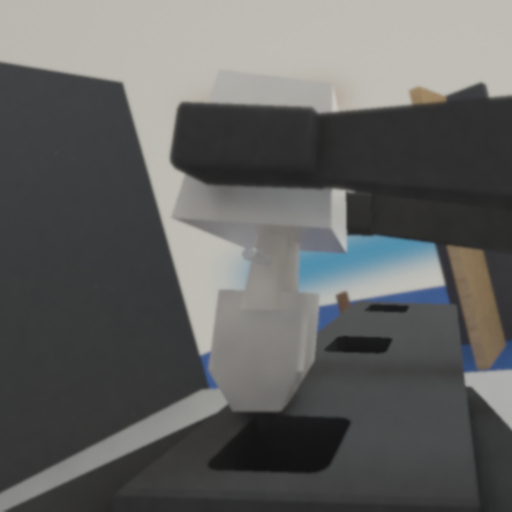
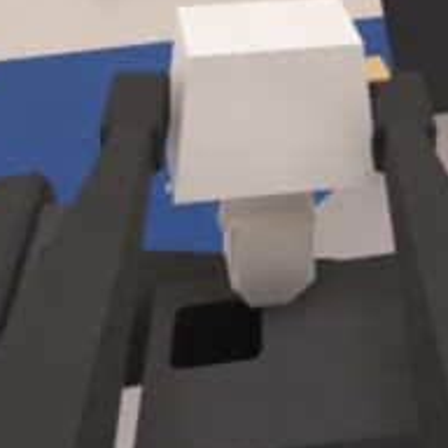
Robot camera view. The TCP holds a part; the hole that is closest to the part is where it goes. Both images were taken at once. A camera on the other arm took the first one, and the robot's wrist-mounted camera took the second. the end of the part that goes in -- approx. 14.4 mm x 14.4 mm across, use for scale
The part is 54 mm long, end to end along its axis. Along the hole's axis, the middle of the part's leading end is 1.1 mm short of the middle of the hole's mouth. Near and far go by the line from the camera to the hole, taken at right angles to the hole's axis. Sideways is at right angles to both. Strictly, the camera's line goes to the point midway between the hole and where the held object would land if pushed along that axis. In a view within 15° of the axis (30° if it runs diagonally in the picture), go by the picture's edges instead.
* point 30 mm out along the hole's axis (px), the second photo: (180, 194)
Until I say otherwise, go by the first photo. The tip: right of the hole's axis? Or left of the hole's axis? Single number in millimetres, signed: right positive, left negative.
-4
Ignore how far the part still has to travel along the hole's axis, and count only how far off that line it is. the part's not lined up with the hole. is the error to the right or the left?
to the left
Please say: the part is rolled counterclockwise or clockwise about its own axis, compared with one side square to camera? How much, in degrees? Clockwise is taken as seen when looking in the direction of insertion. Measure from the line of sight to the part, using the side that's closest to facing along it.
clockwise, 13°
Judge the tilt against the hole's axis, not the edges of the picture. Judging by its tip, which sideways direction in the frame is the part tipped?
Left
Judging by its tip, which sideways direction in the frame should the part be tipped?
Right
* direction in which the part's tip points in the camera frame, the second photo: [0.00, 0.87, 0.49]
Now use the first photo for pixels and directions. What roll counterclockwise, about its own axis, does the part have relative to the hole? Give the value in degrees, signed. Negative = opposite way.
9
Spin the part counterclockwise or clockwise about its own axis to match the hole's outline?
clockwise
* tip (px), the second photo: (267, 291)
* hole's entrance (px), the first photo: (287, 440)
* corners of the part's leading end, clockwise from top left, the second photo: (243, 279), (284, 275), (291, 302), (249, 307)
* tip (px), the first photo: (262, 405)
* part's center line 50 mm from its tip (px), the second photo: (267, 45)
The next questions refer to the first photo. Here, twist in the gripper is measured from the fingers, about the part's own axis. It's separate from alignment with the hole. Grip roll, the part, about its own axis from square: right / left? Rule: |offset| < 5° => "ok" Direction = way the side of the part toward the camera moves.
right
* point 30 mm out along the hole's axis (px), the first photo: (293, 240)
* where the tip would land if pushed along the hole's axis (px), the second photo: (268, 295)
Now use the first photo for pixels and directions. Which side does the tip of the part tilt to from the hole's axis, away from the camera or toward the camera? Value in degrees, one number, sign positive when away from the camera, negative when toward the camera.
-10
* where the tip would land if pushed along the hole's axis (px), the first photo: (262, 411)
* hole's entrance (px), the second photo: (216, 331)
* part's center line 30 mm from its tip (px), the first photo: (280, 233)
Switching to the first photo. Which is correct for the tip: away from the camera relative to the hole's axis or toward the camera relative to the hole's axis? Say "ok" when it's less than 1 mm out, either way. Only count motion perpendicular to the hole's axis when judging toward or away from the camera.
away
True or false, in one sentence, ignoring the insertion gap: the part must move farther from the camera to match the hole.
False, it must not move farther from the camera.
